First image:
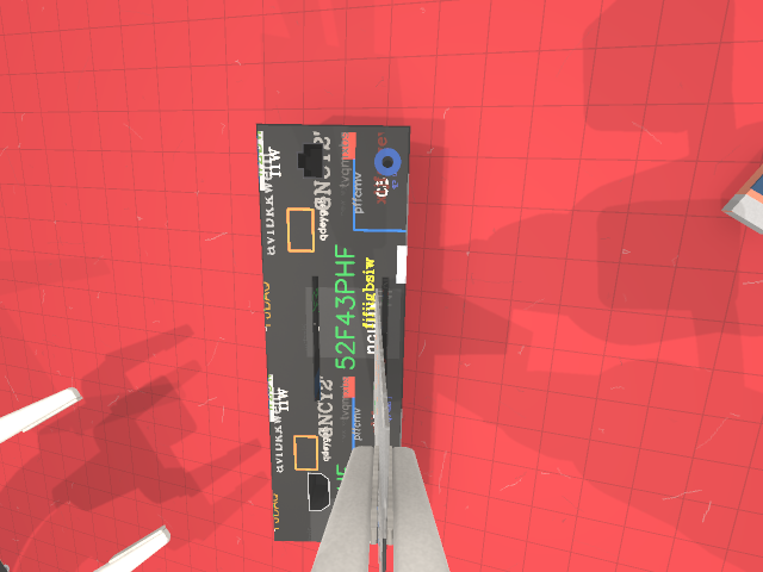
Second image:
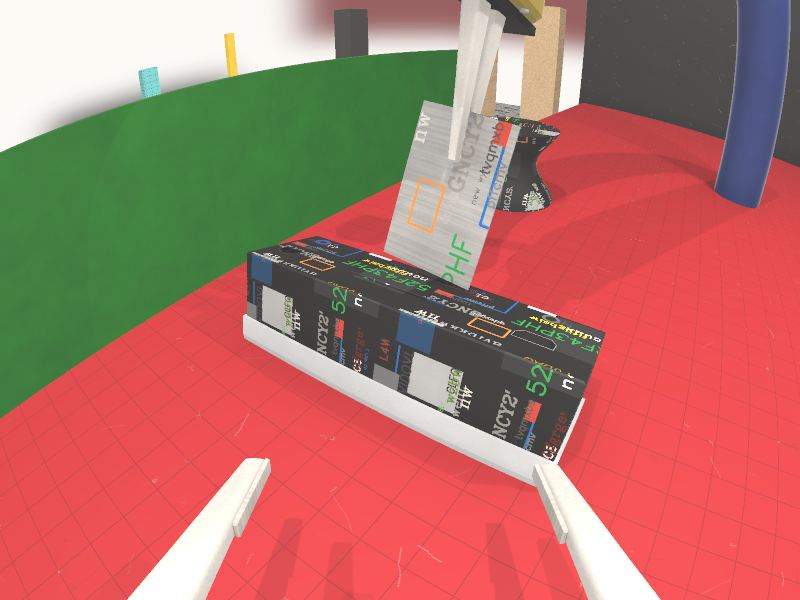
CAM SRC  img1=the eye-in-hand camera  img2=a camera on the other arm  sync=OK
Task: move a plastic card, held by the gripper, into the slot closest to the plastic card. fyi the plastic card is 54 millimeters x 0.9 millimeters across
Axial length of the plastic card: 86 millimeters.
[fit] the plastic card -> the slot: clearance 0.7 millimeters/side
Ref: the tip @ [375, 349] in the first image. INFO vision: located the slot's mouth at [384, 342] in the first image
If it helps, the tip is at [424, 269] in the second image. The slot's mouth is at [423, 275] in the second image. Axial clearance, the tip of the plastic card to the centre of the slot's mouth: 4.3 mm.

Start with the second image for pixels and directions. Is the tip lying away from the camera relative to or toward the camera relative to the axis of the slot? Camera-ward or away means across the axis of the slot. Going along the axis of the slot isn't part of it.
toward
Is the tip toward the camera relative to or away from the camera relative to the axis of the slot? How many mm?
toward, 4 mm
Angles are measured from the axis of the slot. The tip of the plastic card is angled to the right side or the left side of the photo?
It is angled to the left side.
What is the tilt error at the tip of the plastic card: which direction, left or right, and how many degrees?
Left, 7.1°
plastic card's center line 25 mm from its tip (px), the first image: [377, 382]
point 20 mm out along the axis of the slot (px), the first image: [383, 360]
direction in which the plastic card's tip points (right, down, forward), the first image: [-0.04, -0.31, 0.95]
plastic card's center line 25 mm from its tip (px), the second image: [437, 225]
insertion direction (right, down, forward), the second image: [-0.13, 0.91, 0.39]
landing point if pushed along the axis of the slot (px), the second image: [423, 277]
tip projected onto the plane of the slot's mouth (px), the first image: [375, 346]
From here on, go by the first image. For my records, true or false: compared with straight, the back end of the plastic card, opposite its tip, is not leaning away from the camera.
False
